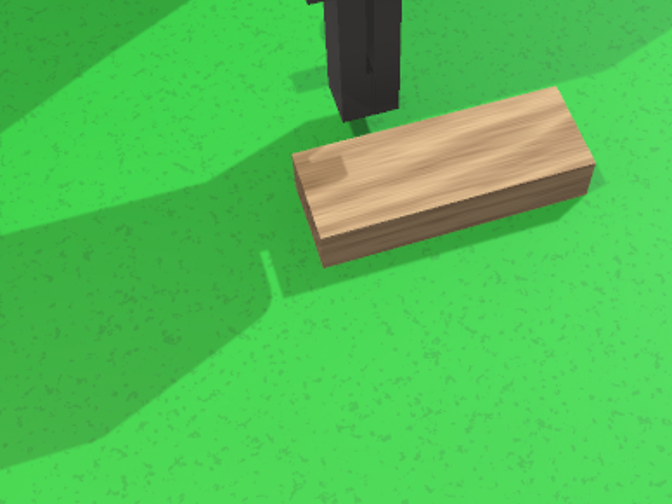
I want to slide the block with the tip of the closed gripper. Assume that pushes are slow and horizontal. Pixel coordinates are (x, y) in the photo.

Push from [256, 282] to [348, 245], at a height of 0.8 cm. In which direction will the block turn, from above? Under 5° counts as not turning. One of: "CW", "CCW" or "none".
none
